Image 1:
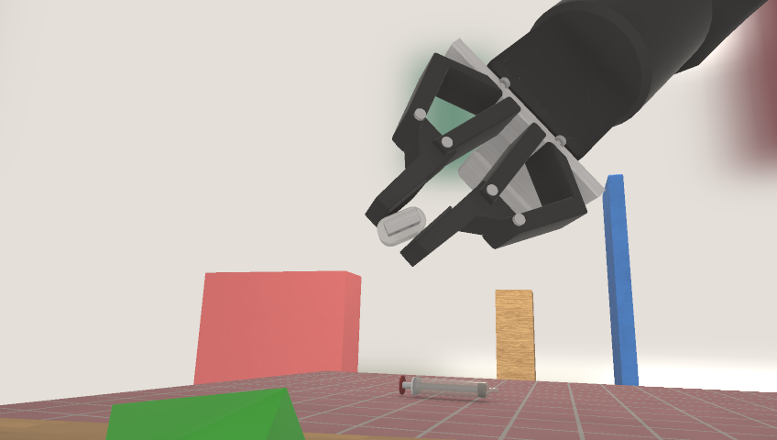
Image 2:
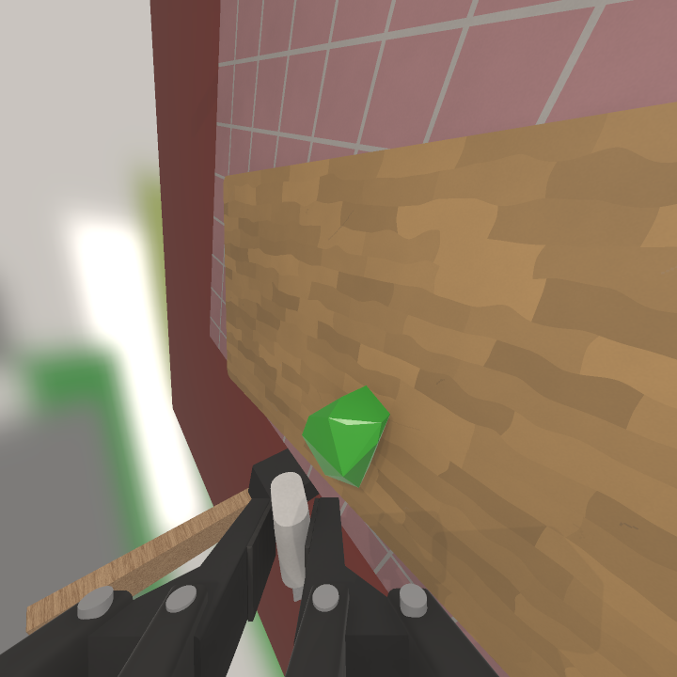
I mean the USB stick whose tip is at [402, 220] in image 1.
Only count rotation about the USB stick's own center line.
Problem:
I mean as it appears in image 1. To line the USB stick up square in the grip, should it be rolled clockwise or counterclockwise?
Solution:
counterclockwise
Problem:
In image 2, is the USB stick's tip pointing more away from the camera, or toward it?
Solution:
away
